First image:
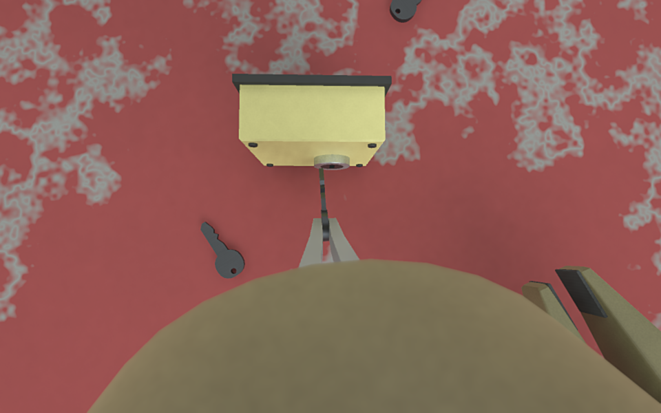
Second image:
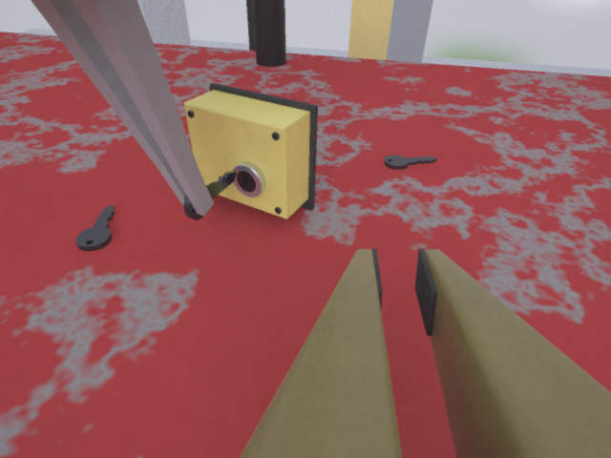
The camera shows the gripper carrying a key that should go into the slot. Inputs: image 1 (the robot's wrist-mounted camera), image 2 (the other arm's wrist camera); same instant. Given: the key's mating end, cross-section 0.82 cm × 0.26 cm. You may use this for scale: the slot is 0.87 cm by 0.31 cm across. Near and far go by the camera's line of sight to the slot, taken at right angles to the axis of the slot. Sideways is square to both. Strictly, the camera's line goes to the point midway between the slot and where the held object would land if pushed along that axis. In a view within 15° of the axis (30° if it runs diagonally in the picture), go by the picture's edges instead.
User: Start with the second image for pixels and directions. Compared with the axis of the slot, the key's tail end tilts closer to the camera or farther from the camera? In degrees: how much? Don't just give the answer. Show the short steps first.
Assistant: Tip at [234, 172]
30 mm back along its center line: [203, 198]
If it were straight, that would be at [200, 196]
The difference has a component of 1.2 px closer to the camera
At about 1.1 px/mm, that's 1.2 / 1.1 = 1.1 mm
Its tail end leans asin(1.1 / 30) = 2° that way, so its tip points farther from the camera
=> closer, 2 degrees

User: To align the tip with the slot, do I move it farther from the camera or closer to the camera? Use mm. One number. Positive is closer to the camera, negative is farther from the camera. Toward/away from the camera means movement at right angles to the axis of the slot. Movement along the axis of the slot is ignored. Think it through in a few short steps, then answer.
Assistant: The second image: tip at [234, 172], slot at [246, 181]
The first image: tip at [321, 168], slot at [331, 166]
Let g be the gap along the axis, d the offset away from the second image's camera, and s the offset downward in the second image
s ≈ -8.4 mm
In the second image it looks 2.5 mm out along the axis: 0.74 g + 0.67 d + 0.02 s = 2.5
In the first image it looks -6.5 mm across the axis (right is positive): -0.77 d + 0.64 s = -6.5
Solving: g = 2.3 mm, d = 1.5 mm
=> 1.5

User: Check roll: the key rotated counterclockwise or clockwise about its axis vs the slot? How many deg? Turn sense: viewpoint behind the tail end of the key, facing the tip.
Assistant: clockwise, 2 degrees

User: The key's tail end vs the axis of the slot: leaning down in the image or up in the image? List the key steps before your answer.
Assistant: Tip at [234, 172]
30 mm back along its center line: [203, 198]
If it were straight, that would be at [200, 196]
The difference has a component of 3.2 px down in the image
At about 1.89 px/mm, that's 3.2 / 1.89 = 1.7 mm
Its tail end leans asin(1.7 / 30) = 3° that way, so its tip points up in the image
=> down
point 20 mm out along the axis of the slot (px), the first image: [332, 199]
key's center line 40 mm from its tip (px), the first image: [325, 235]
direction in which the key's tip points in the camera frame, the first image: [-0.07, -1.00, 0.05]
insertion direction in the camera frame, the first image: [0.00, -1.00, 0.07]
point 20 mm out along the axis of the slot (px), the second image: [225, 197]
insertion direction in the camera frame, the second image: [0.49, -0.52, 0.70]
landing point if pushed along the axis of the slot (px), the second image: [236, 171]
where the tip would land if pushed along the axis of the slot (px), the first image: [321, 164]

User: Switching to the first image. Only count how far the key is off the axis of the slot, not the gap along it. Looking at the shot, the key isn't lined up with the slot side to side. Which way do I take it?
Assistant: Right

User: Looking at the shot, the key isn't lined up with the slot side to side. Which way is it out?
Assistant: Left

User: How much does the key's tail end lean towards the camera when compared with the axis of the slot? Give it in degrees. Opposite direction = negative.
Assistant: -1
